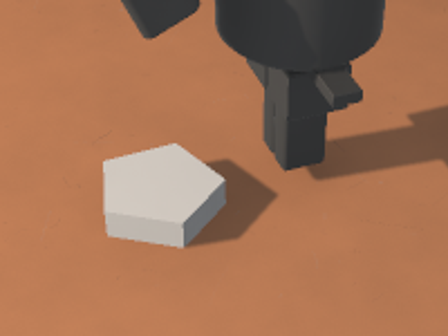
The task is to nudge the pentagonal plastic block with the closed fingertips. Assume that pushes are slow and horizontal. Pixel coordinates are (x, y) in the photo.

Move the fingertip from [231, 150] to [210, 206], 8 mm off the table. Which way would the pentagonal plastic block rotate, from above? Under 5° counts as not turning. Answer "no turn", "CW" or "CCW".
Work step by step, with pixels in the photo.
In the photo, it goes mostly down.
The center of mass is at [159, 195].
The push's line passes right of the center of mass.
Pushing down, right of the center of mass, turns it clockwise.
Answer: CW
